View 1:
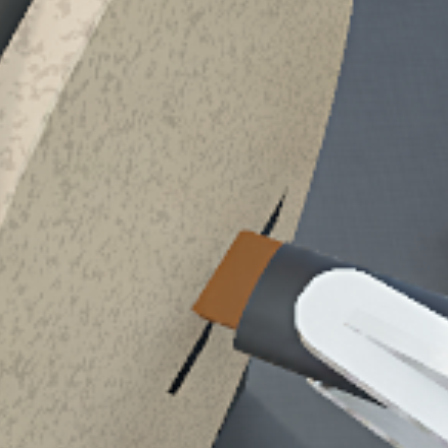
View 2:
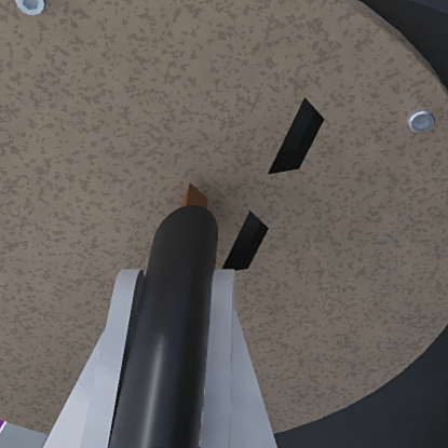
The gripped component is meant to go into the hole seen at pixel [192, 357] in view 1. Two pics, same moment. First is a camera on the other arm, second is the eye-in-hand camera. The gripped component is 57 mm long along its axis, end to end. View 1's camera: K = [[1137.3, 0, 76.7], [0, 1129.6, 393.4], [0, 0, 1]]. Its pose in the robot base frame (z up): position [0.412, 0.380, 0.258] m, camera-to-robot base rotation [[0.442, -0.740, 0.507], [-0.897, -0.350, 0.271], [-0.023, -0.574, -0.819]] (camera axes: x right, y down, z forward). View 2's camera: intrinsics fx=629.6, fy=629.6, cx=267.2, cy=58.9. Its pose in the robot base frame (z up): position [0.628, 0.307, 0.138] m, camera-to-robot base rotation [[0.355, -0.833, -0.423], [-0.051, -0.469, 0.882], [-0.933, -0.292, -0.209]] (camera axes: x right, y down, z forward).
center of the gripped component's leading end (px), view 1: [215, 278]
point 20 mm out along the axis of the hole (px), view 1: [300, 399]
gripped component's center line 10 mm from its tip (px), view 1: [271, 298]
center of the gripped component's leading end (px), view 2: [188, 215]
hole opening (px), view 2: [246, 246]
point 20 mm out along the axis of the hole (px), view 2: [247, 317]
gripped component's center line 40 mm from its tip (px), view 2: [163, 382]
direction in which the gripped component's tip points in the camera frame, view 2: [0.00, -0.50, 0.87]
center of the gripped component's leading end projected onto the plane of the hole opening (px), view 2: [189, 213]
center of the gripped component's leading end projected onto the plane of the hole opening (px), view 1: [212, 277]
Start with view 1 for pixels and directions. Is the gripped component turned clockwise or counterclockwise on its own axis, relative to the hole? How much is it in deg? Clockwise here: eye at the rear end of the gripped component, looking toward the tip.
counterclockwise, 1.4 degrees
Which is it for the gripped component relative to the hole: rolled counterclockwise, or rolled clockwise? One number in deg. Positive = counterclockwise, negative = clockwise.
1.4
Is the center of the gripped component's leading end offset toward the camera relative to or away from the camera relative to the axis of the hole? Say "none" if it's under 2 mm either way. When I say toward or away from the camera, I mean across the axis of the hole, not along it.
toward
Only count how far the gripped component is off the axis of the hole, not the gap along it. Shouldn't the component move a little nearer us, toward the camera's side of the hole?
No
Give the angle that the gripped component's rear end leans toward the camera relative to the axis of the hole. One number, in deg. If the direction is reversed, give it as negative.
2.3
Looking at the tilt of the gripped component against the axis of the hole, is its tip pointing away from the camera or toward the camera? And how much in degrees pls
away, 2.3 degrees
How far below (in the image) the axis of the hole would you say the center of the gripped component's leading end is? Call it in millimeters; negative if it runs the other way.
-13.9
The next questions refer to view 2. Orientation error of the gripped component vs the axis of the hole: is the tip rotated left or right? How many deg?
right, 2.3 degrees
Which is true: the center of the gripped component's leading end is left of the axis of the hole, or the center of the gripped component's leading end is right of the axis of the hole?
left
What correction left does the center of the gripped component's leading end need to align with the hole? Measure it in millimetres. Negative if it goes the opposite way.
-13.5
